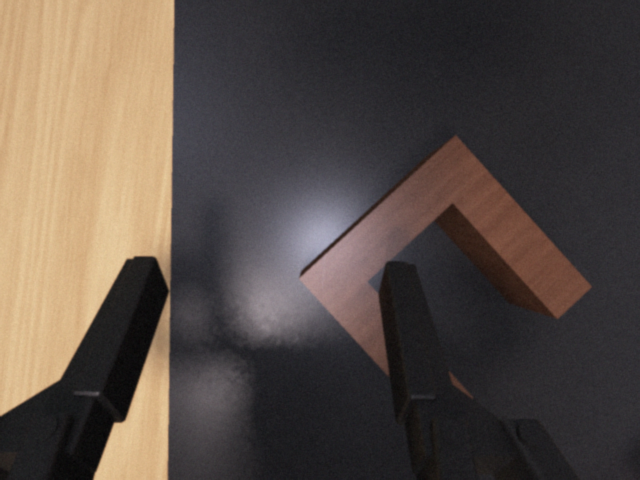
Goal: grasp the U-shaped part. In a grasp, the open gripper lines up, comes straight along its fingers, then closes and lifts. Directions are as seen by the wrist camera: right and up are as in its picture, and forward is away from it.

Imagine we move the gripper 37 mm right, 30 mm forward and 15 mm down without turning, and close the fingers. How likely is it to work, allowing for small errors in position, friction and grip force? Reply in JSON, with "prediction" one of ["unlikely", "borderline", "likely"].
{"prediction": "likely"}

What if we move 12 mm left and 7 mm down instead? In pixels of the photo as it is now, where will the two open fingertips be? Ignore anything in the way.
[121, 298] and [340, 302]

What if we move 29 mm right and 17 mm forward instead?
[274, 269] and [461, 273]

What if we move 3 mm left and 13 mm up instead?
[152, 228] and [370, 233]

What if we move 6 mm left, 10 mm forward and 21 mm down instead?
[158, 338] and [358, 340]

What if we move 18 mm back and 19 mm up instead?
[132, 200] and [393, 206]

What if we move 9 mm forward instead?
[175, 271] and [376, 275]
